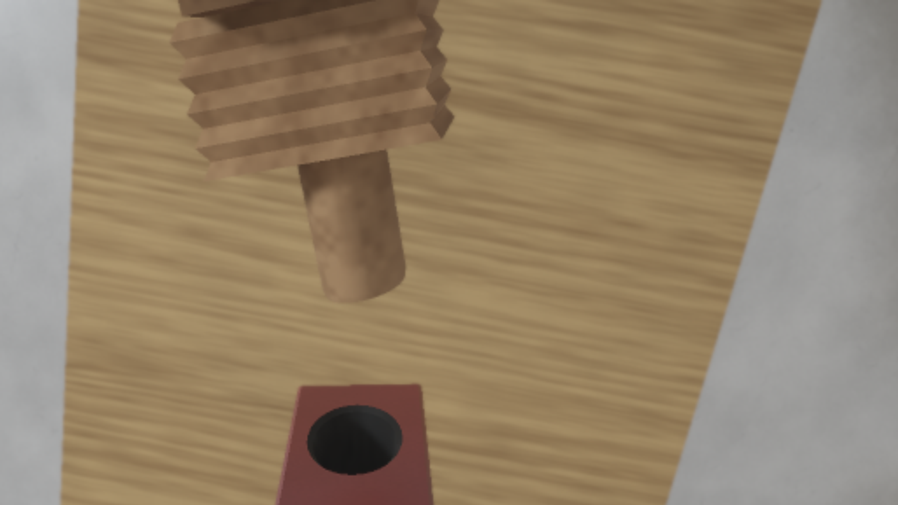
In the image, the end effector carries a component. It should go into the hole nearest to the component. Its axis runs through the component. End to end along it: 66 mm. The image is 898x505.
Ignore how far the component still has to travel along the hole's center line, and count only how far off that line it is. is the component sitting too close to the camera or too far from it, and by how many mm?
too far from the camera, 8.6 mm
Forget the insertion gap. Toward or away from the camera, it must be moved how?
Toward the camera
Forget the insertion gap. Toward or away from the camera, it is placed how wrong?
Too far away from the camera
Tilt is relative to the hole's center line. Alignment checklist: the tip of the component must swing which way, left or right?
left
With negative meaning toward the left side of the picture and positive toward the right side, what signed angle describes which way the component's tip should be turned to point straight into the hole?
-9°
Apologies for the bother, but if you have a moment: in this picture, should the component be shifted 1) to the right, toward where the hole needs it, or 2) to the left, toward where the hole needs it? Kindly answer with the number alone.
2
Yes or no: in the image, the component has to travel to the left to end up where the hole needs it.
Yes
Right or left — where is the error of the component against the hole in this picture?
Right
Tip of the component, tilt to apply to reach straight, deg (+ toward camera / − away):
-4°
